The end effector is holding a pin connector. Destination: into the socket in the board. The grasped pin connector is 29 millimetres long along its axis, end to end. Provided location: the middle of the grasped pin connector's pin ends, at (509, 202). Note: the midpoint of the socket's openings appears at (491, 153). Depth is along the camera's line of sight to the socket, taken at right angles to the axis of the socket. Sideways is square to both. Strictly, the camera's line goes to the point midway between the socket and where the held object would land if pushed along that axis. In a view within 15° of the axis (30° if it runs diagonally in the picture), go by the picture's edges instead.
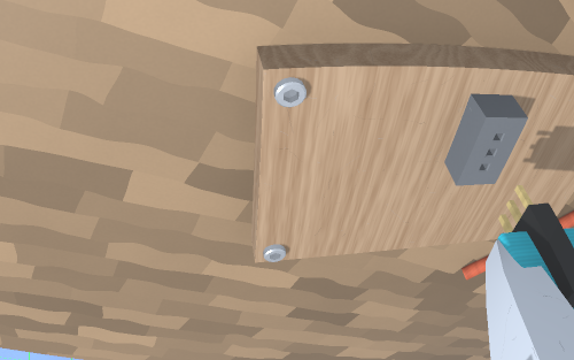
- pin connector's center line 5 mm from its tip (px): (519, 219)
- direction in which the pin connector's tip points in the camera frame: [-0.07, -0.80, 0.59]
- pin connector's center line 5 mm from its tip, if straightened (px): (518, 219)
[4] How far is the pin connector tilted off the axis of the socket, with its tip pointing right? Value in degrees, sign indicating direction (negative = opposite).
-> -2
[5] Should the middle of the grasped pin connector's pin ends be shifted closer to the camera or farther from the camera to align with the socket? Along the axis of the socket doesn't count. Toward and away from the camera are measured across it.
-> closer
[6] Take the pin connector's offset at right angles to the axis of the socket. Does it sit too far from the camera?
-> Yes.
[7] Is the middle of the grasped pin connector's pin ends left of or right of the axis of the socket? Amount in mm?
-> left, 2 mm
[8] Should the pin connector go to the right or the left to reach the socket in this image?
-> The right
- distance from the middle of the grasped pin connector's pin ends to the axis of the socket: 4 mm
